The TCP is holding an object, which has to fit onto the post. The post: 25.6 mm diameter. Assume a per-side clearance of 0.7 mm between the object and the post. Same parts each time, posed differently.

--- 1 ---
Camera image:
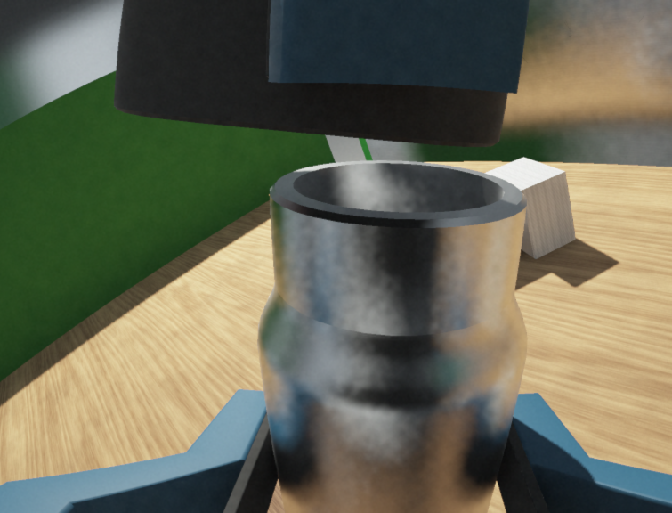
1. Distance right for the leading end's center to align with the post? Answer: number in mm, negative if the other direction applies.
8.5
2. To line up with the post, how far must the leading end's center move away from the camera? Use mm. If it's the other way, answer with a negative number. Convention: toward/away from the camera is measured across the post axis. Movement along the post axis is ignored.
5.9
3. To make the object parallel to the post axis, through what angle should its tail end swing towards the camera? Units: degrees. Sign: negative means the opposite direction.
1
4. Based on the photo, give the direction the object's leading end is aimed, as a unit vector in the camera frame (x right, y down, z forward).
[-0.14, 0.93, 0.34]

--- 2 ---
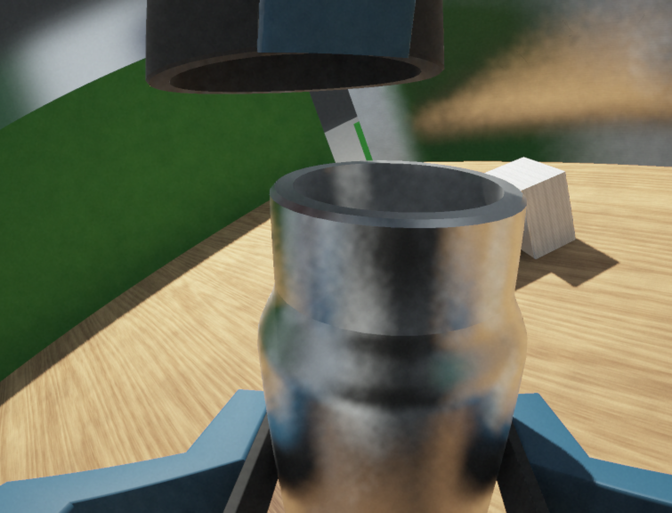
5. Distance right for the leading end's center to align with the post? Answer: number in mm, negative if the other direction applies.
10.9
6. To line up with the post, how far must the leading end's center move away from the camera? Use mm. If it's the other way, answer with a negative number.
-6.1
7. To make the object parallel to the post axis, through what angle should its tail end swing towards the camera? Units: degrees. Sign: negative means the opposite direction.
8
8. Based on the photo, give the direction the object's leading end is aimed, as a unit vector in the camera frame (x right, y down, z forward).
[0.02, 0.97, 0.25]

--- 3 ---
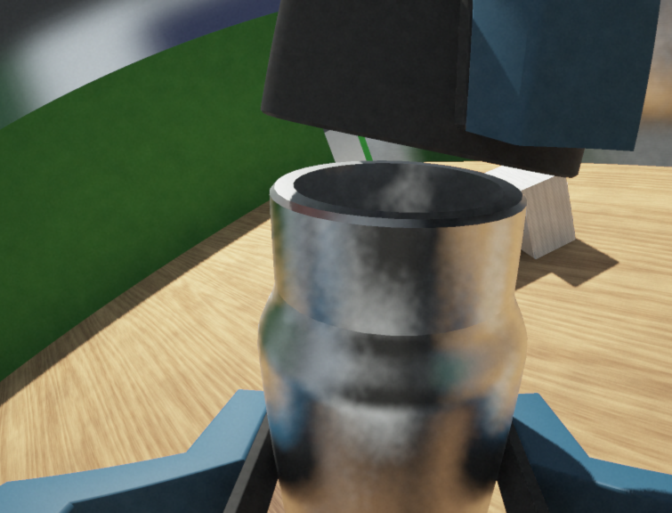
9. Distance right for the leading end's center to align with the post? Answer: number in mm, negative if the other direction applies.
-1.9
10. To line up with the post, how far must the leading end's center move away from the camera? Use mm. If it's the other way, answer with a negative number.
-1.2
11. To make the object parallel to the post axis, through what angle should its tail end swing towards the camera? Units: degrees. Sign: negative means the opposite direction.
4
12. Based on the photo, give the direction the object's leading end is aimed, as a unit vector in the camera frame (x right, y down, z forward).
[-0.19, 0.93, 0.30]

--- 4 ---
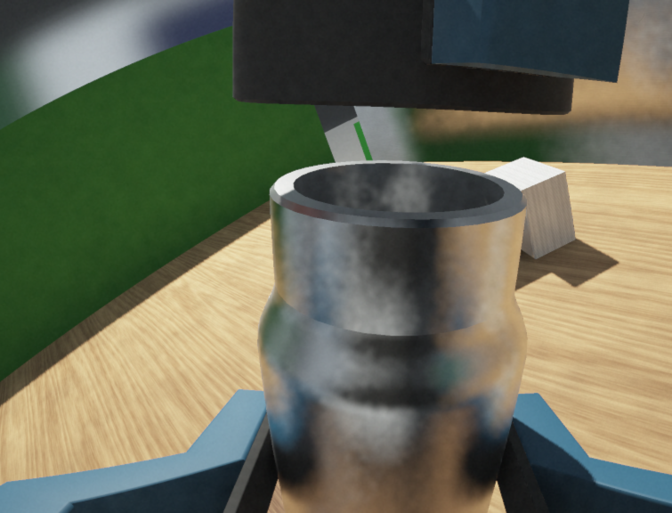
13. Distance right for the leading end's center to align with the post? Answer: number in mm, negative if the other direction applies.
0.0
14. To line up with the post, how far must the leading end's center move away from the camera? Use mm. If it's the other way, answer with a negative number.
0.0
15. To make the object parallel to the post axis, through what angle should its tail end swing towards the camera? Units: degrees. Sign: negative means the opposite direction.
0
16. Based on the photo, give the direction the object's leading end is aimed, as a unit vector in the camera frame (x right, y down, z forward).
[-0.04, 0.93, 0.37]

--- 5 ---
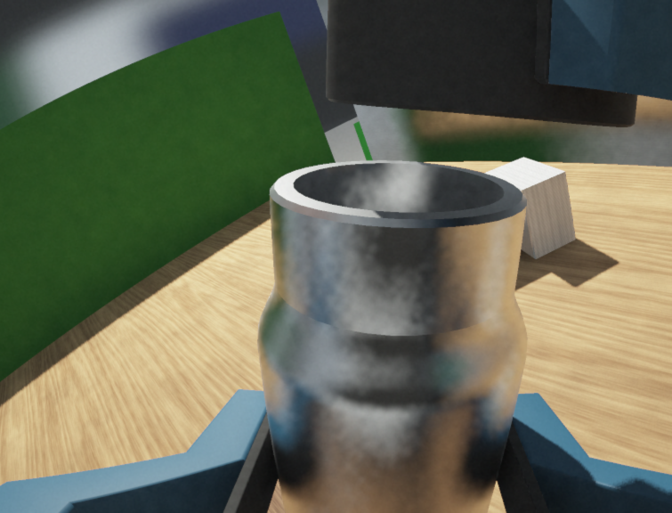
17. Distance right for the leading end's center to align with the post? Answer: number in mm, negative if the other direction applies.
-7.9
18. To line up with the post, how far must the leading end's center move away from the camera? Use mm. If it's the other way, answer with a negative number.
-4.0
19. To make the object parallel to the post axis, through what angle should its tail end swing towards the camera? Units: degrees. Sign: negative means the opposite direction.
0
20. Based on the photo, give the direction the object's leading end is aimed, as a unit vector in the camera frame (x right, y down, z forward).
[-0.04, 0.93, 0.37]

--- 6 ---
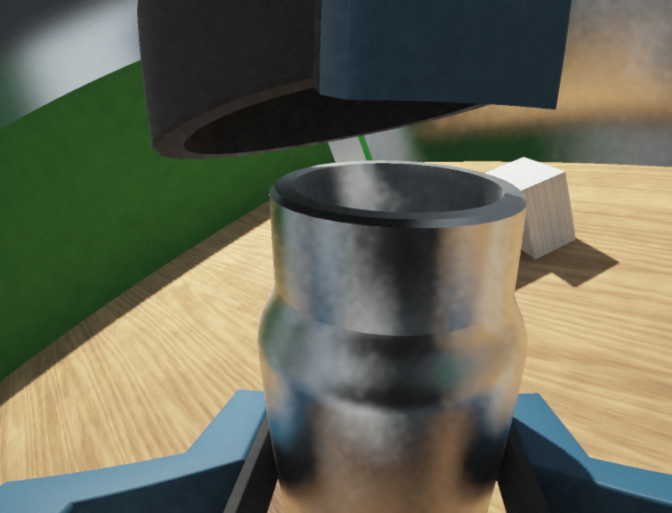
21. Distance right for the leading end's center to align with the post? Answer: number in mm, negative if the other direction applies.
5.0
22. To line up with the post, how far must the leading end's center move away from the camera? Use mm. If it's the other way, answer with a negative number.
6.1
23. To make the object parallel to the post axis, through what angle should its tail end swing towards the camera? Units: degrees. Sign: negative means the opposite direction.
13
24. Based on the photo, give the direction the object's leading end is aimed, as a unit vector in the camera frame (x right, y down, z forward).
[0.18, 0.97, 0.16]

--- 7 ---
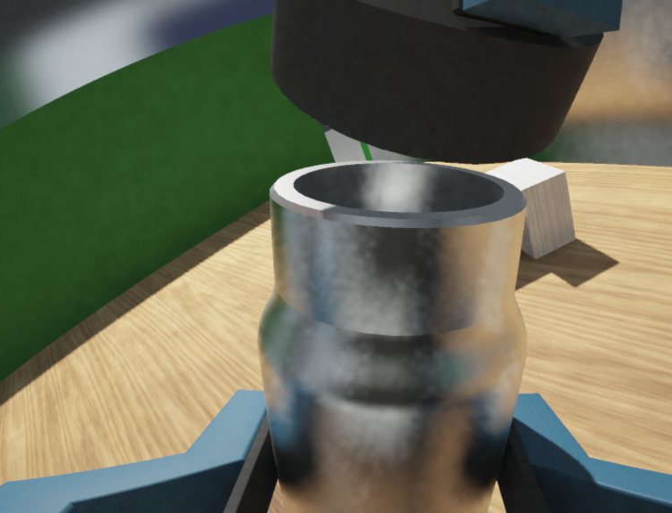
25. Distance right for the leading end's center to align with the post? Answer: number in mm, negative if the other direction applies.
-1.7
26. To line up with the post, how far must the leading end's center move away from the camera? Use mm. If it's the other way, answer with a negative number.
-5.8
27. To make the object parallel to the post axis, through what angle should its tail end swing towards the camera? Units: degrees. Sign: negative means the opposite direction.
-27
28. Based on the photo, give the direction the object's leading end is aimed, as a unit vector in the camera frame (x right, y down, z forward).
[-0.19, 0.64, 0.75]

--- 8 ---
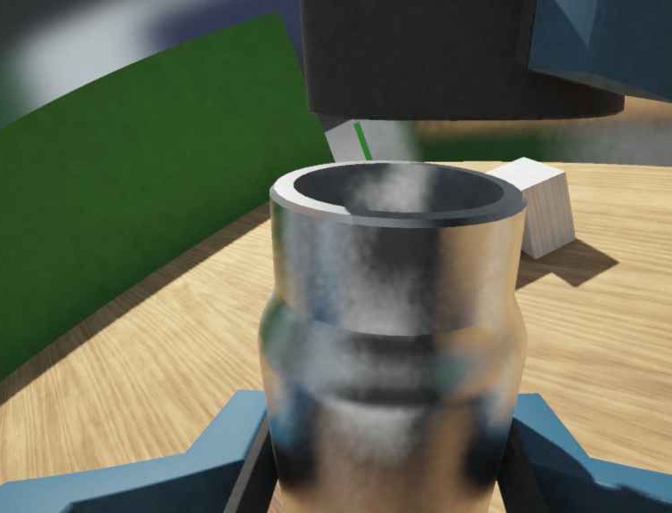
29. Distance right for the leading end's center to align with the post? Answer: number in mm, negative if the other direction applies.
-6.3
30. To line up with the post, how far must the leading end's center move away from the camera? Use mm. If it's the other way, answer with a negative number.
-3.0
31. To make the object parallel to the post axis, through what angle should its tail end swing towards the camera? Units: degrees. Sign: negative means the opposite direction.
-2
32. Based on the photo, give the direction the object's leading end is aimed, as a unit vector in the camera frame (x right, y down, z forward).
[0.05, 0.91, 0.40]
